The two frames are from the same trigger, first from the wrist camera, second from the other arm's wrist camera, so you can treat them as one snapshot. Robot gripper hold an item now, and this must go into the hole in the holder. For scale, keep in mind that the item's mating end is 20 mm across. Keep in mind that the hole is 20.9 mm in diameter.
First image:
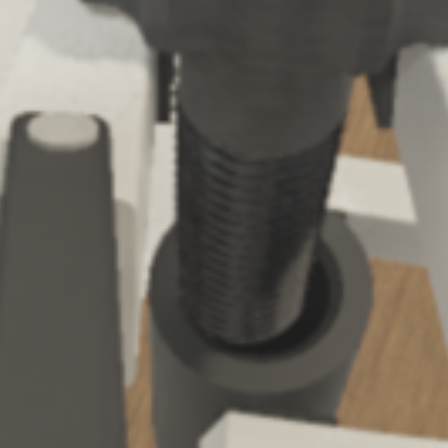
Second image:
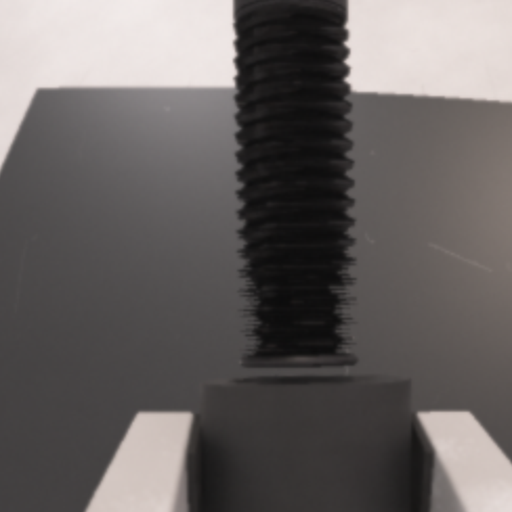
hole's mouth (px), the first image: (261, 286)
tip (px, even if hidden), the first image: (241, 284)
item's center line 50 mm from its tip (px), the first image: (260, 116)
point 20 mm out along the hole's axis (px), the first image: (269, 229)
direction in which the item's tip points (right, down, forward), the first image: [-0.02, 0.64, 0.77]
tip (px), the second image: (299, 365)
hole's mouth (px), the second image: (305, 379)
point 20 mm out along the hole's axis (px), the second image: (302, 253)
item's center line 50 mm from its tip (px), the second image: (292, 65)
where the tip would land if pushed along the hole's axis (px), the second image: (299, 378)
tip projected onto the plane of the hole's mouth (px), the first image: (240, 289)
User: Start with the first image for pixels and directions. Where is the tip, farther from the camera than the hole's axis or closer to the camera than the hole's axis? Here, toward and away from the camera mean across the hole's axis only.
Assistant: closer
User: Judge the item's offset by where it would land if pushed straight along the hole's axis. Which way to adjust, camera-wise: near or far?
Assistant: Far.
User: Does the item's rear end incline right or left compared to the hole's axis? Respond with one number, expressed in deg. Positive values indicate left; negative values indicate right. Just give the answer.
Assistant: 0
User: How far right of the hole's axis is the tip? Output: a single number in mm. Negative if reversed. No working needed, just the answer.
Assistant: -2.9
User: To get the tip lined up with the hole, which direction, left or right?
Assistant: right
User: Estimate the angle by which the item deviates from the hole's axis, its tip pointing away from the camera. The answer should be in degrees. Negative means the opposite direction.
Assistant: 0
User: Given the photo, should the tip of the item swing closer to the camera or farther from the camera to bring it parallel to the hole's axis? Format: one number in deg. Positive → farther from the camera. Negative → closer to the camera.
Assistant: 0
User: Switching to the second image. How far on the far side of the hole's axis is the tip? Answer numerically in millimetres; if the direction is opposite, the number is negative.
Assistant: 2.9
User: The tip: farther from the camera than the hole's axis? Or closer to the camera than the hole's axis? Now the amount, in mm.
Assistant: farther, 2.9 mm
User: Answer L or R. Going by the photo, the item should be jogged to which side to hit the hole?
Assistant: R
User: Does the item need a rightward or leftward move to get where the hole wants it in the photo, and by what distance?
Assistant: Rightward, 0.9 mm
